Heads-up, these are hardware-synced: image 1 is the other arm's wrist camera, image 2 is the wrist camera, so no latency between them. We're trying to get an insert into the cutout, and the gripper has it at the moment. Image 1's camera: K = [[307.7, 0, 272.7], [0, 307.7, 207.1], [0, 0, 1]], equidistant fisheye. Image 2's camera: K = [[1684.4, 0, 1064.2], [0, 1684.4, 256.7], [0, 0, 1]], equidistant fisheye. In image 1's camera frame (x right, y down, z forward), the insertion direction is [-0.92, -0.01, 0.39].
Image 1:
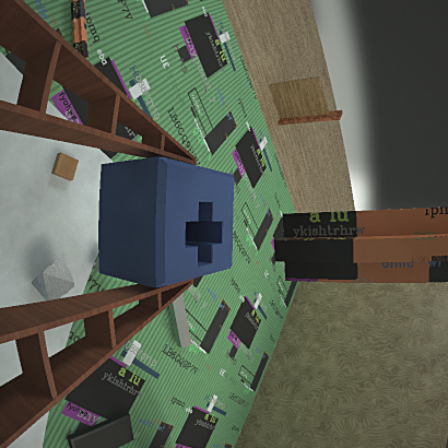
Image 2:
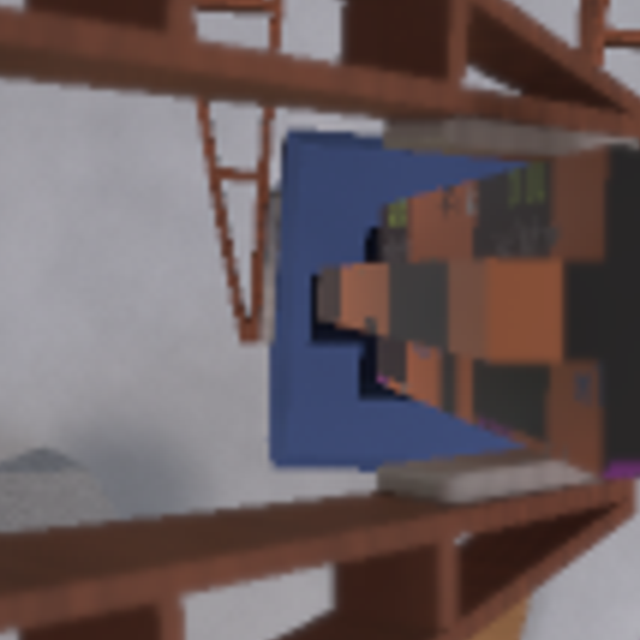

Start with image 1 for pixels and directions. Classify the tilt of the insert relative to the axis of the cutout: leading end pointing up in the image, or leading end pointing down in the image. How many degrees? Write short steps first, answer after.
Leading end at (287, 246)
30 mm back along its center line: (395, 245)
If it were straight, that would be at (395, 251)
The difference has a component of 6.2 px up in the image
At about 3.85 px/mm, that's 6.2 / 3.85 = 1.6 mm
Its back end leans asin(1.6 / 30) = 3° that way, so its leading end points down in the image
Final answer: Down, 3°
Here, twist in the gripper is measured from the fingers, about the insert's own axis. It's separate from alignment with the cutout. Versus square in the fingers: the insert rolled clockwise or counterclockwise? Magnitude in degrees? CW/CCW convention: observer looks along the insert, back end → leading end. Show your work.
Across its leading end, its midline runs from (286, 213) to (288, 278)
Square in the fingers, that would run from (286, 213) to (288, 278)
So it's rolled about 0°
Final answer: 0°
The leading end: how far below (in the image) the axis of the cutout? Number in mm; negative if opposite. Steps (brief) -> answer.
Leading end at (287, 246), cutout at (205, 233)
Gap along the axis ≈ 30.4 mm
Pushed straight in, it lands at (200, 239)
Its miss has a component of 6.8 px down in the image
Scale that way ≈ 3.0 px/mm
Offset = 6.8 / 3.0 = 2.3 mm
Final answer: 2.3
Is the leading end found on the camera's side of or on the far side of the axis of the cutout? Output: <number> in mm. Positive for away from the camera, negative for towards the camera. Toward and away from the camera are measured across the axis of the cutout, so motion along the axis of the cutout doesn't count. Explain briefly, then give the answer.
Leading end at (287, 246), cutout at (205, 233)
Gap along the axis ≈ 30.4 mm
Pushed straight in, it lands at (200, 239)
Its miss has a component of 5.0 px towards the camera
Scale that way ≈ 1.74 px/mm
Offset = 5.0 / 1.74 = 2.9 mm
Final answer: -2.9
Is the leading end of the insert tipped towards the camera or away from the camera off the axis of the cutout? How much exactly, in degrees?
Away, 1°
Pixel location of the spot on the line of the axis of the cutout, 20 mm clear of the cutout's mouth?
(259, 237)
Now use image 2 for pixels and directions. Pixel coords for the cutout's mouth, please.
(394, 313)
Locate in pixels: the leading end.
(403, 294)
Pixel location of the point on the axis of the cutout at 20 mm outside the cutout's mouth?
(410, 320)
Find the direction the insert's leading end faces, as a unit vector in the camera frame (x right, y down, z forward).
[-0.52, 0.01, 0.85]
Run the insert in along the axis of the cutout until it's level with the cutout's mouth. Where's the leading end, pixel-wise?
(380, 288)
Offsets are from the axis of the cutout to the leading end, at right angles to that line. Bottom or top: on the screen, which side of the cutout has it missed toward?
top
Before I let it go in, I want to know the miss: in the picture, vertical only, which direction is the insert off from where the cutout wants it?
Up
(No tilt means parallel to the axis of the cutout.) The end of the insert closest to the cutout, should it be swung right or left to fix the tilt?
It should be swung right.
